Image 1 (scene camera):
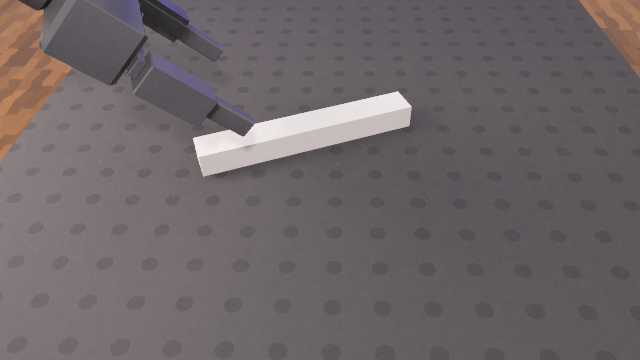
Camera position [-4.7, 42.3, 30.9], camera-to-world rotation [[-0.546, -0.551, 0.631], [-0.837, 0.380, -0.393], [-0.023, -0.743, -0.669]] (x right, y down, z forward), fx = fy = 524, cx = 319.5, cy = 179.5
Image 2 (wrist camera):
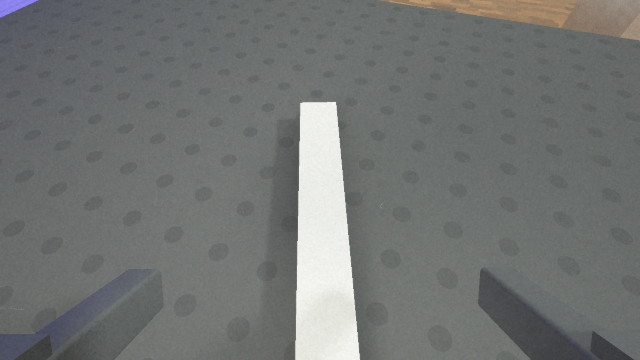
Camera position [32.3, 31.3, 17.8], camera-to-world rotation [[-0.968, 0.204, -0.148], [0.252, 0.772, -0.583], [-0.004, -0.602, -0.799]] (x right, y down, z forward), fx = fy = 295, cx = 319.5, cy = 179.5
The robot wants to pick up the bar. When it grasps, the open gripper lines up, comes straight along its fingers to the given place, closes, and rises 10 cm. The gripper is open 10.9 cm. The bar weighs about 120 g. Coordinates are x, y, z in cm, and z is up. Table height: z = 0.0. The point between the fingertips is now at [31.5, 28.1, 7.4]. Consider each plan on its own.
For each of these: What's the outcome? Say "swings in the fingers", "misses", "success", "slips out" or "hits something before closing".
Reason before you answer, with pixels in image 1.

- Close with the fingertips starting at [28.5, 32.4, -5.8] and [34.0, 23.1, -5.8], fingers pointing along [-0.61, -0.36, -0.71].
Open fingertips: [223, 236] and [280, 167]
Their height above the table: -5.8 cm
Way in: a finger hits the table at [151, 171].
Answer: hits something before closing

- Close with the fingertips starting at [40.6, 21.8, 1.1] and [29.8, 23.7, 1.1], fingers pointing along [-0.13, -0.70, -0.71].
Open fingertips: [256, 82] and [291, 138]
Their height above the table: 1.1 cm
Way in: a finger hits the bar at [273, 139].
Answer: hits something before closing

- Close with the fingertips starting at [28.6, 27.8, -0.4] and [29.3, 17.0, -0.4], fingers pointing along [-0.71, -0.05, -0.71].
Open fingertips: [261, 174] and [353, 129]
Their height above the table: -0.4 cm
Way in: a finger hits the bar at [228, 137].
Answer: hits something before closing

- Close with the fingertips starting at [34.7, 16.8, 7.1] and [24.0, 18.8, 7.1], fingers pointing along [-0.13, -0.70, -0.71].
Open fingertips: [323, 38] and [375, 94]
Their height above the table: 7.1 cm
Way in: clear.
Between the pads: nothing. They close 6.1 cm short of it.
Answer: misses

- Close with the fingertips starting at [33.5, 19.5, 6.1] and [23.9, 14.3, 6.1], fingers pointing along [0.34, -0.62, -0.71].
Open fingertips: [306, 61] and [416, 88]
Their height above the table: 6.1 cm
Way in: clear.
Between the pads: nothing. They close 4.7 cm short of it.
Answer: misses
